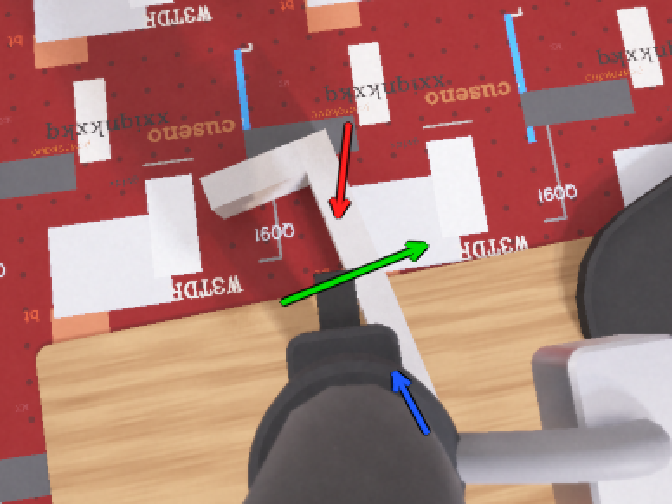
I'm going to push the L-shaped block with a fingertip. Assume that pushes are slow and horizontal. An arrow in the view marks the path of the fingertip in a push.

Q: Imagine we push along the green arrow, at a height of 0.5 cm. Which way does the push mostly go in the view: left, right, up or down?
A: right

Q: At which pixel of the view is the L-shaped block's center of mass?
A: (335, 246)

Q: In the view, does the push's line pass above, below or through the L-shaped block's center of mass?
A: Below it

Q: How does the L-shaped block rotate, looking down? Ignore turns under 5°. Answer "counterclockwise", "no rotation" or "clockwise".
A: counterclockwise
